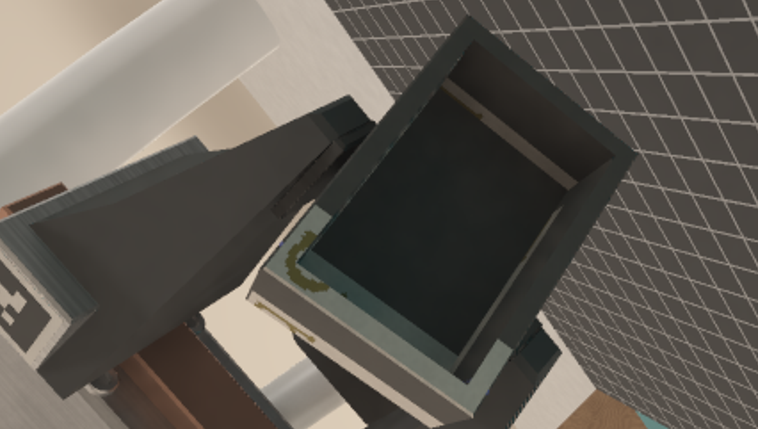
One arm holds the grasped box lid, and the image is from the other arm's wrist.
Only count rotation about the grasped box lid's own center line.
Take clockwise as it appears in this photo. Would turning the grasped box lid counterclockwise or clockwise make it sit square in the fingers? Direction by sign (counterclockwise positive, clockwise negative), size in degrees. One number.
-14

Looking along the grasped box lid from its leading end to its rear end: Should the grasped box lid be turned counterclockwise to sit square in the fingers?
no

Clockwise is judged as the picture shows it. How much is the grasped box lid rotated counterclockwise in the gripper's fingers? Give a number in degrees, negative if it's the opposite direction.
14

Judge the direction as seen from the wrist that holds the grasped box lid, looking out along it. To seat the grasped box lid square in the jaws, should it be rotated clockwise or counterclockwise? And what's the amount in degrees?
14° counterclockwise
